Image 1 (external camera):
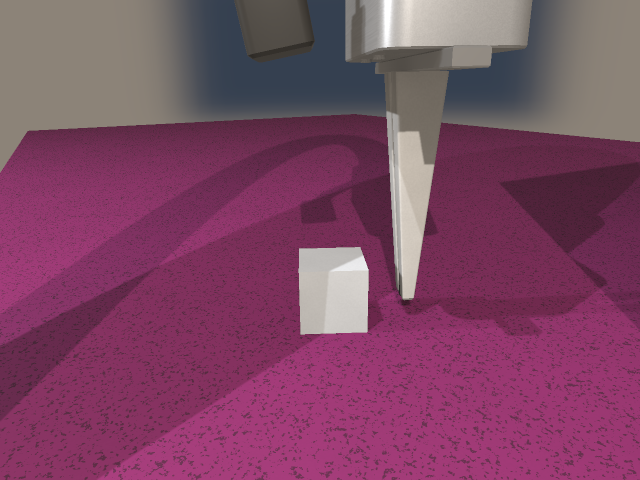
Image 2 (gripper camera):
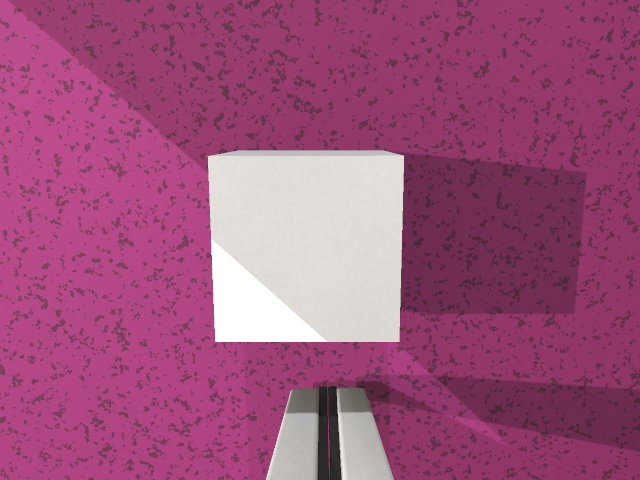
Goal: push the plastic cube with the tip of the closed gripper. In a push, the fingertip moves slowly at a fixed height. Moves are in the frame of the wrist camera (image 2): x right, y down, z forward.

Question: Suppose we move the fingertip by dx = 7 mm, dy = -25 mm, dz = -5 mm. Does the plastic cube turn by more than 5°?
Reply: Yes.
